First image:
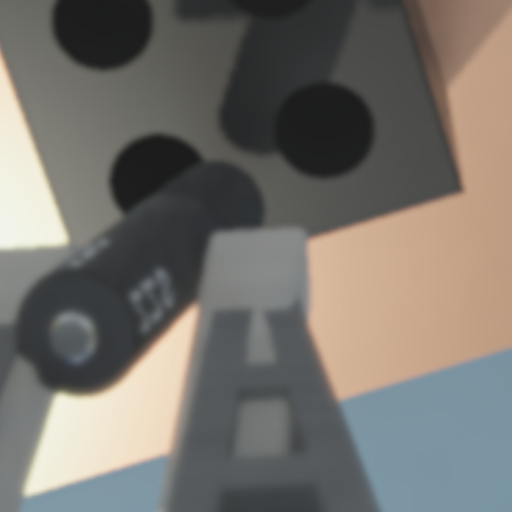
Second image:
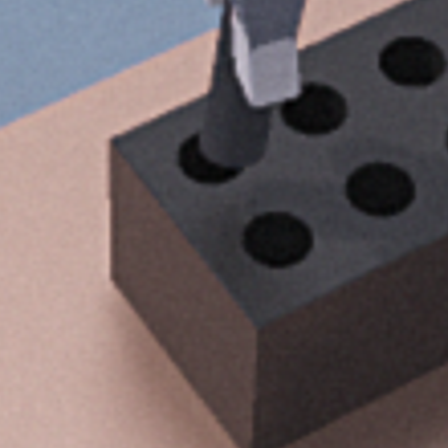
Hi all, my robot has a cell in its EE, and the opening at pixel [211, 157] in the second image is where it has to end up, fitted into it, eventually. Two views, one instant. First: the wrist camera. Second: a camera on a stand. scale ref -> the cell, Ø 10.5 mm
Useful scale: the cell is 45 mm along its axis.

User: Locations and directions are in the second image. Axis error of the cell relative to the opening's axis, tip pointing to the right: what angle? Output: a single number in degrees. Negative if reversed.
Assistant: -6

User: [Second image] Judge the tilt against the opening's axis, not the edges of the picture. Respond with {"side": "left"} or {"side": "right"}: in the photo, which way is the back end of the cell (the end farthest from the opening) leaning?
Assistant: {"side": "right"}
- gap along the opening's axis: 0.0110 m
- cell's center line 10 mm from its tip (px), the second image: (241, 98)
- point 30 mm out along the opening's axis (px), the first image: (119, 298)
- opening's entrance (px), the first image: (159, 181)
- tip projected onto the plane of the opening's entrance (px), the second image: (230, 192)
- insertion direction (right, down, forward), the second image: [-0.02, 0.57, 0.82]
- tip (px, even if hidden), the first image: (217, 209)
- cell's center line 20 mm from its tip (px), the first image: (163, 256)
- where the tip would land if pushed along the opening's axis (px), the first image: (226, 171)

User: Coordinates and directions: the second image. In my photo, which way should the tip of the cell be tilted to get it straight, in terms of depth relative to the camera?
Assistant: Away from the camera

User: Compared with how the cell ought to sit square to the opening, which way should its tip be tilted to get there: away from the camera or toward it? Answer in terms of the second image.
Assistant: Away from the camera
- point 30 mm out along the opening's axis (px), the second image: (215, 33)
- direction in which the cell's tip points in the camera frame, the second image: [-0.13, 0.72, 0.68]

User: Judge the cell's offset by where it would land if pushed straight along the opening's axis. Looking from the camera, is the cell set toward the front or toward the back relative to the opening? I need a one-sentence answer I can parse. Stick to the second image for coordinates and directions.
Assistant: It is set toward the front.
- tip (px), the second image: (232, 148)
